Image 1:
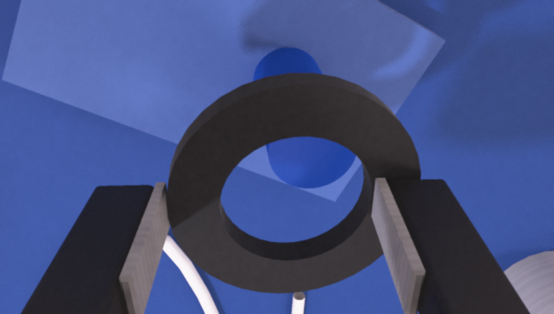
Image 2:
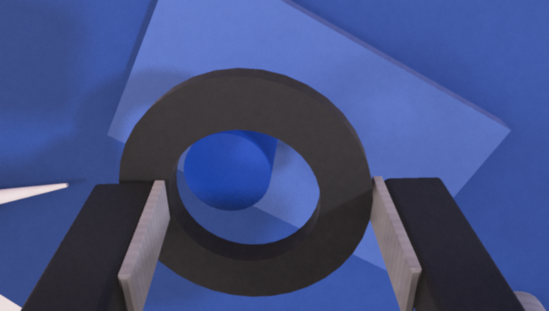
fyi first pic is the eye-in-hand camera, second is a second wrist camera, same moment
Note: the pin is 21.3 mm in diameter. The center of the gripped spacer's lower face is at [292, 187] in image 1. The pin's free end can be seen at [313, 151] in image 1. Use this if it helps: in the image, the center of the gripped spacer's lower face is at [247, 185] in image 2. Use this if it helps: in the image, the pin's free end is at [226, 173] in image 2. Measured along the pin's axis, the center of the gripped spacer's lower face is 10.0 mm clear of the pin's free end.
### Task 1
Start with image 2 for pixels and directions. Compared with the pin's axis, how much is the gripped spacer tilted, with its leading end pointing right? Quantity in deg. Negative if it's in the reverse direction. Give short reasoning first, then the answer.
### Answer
Leading end at [247, 185]
10 mm back along its center line: [240, 210]
If it were straight, that would be at [240, 210]
The difference has a component of 0.0 px left
At about 5.02 px/mm, that's 0.0 / 5.02 = 0.0 mm
Its tail end leans asin(0.0 / 10) = 0° that way
Final answer: 0
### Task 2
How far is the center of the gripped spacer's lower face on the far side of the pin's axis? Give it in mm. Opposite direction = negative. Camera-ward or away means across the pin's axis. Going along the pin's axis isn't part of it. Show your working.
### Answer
Image 2: leading end at [247, 185], pin at [226, 173]
Image 1: leading end at [292, 187], pin at [313, 151]
Let g be the gap along the axis, d the offset away from image 2's camera, and s the offset to the right in image 2
s ≈ 5.4 mm
In image 2 it looks 0.9 mm out along the axis: 0.51 g + 0.86 d - 0.04 s = 0.9
In image 1 it looks 5.7 mm out along the axis: 0.54 g - 0.66 d - 0.51 s = 5.7
Solving: g = 10.0 mm, d = -4.6 mm
Final answer: -4.6
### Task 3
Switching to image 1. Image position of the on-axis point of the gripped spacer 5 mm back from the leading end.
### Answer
[296, 201]
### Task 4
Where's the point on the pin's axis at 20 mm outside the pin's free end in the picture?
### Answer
[333, 202]
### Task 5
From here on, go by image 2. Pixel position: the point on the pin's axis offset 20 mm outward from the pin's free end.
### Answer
[209, 220]
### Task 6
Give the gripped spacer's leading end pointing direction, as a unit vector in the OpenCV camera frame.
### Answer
[0.08, -0.45, 0.89]
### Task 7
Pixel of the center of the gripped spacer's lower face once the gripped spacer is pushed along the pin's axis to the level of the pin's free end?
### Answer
[253, 164]
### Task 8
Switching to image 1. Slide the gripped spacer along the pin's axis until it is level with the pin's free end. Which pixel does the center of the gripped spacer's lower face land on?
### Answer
[286, 162]
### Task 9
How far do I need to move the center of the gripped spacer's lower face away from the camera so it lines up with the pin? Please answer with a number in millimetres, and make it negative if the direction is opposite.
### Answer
-0.7
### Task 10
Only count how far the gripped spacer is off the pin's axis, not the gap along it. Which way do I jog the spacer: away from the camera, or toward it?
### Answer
toward
